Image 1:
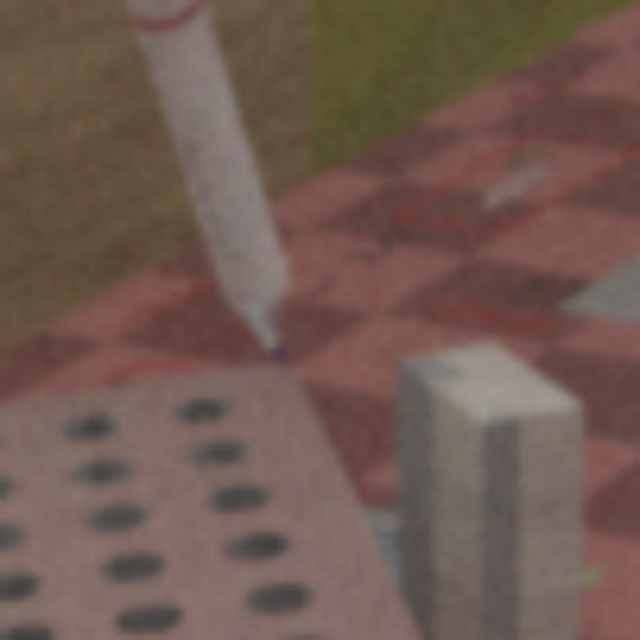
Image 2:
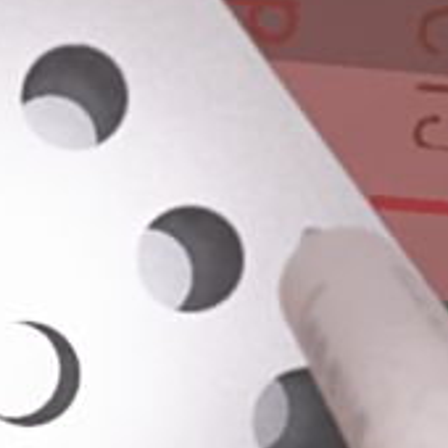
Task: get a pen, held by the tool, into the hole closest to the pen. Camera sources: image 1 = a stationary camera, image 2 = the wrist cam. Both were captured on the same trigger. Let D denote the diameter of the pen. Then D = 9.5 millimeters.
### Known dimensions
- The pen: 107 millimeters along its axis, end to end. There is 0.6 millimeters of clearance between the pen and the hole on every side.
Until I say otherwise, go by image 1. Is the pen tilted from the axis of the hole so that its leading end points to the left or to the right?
right
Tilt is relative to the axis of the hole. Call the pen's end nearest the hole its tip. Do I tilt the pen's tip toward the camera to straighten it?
Yes.
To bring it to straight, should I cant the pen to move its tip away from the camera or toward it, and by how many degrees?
Tip toward the camera, 18°
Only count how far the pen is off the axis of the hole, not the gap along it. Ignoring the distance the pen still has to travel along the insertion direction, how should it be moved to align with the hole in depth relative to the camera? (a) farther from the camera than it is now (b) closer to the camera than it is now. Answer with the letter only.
a
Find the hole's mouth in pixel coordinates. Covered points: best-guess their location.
(277, 598)
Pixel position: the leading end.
(280, 360)
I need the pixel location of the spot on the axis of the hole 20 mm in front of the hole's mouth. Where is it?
(263, 475)
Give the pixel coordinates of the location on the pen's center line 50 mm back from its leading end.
(193, 89)
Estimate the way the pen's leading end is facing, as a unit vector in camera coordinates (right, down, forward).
[0.25, 0.76, 0.59]
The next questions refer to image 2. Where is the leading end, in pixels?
(308, 233)
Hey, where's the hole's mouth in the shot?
(190, 258)
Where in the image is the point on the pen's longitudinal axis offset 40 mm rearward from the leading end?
(425, 420)
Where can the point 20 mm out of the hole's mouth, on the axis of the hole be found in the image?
(217, 249)
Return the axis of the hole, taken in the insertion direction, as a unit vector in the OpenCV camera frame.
[0.01, 0.05, 1.00]
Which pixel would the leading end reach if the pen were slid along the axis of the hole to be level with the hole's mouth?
(239, 254)
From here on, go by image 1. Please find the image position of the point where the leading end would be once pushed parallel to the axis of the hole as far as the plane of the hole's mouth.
(307, 600)
